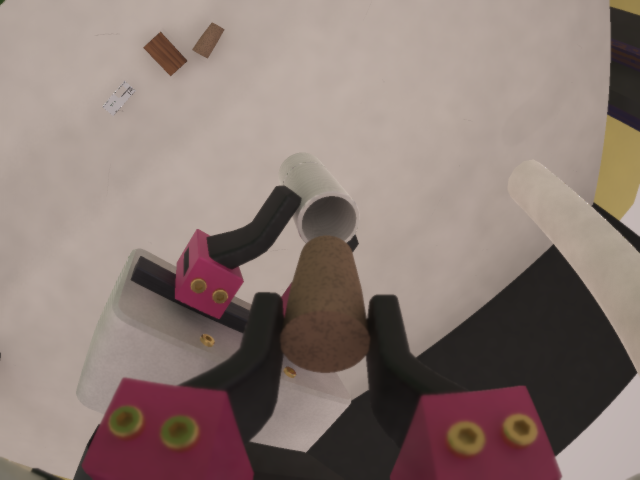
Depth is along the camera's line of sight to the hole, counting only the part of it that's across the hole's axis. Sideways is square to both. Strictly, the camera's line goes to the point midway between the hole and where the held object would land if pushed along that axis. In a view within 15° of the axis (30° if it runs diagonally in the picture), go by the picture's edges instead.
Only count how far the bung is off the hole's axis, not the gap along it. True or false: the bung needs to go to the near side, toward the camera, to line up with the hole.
True

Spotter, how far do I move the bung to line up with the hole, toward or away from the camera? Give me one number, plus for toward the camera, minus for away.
+0.7 mm

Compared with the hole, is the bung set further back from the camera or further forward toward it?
Further back

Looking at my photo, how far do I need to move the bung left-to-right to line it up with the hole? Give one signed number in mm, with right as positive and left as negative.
+6.1 mm

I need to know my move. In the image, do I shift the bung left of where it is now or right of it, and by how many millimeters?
Right of it, 6.1 mm

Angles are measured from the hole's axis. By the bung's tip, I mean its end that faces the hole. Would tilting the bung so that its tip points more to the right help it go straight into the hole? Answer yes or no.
no

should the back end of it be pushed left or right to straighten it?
right

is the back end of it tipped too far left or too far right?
left
